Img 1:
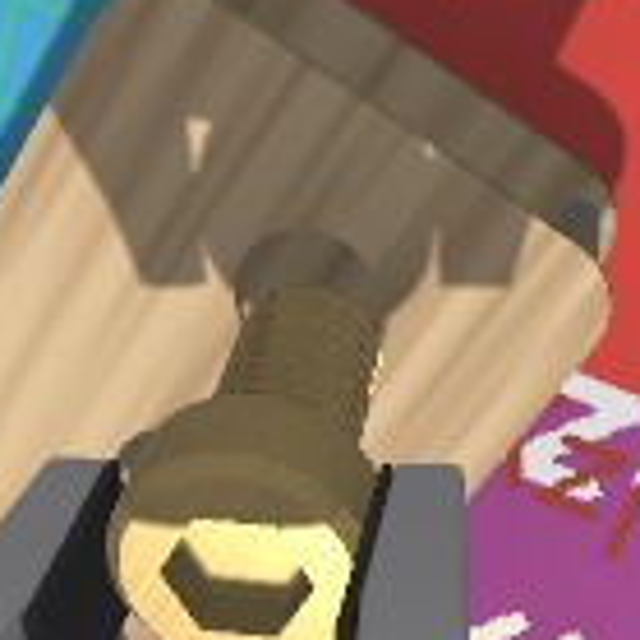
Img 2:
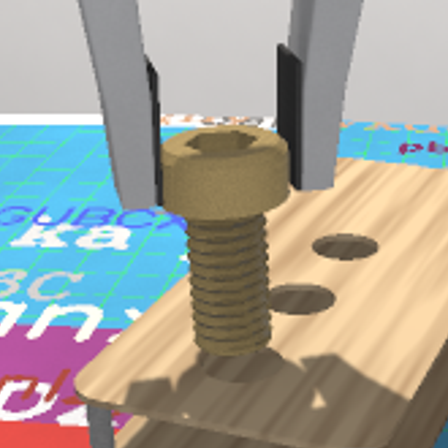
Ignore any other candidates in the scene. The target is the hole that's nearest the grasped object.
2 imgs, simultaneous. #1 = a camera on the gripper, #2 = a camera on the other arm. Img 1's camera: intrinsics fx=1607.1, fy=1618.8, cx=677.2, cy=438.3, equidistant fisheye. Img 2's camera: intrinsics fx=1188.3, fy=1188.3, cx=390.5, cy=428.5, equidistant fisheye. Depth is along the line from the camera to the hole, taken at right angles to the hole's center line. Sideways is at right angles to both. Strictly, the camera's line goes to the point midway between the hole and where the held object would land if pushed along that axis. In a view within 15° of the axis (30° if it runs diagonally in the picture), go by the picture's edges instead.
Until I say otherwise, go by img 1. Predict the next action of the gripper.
Shift the grasped object 2.5 mm left and 3.7 mm closer to the camera. Then guide it straight in.
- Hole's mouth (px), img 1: [305, 296]
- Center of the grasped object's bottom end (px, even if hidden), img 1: [310, 345]
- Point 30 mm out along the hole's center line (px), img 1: [244, 442]
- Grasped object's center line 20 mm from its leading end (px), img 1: [277, 446]
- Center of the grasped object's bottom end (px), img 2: [233, 339]
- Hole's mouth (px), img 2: [242, 362]
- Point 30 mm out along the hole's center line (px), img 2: [238, 221]
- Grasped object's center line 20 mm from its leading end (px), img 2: [227, 246]
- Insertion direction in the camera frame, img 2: [-0.03, 0.85, 0.53]
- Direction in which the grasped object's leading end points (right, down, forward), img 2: [0.00, 0.86, 0.51]
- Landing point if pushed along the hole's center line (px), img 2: [233, 353]
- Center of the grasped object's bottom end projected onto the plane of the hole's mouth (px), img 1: [315, 332]
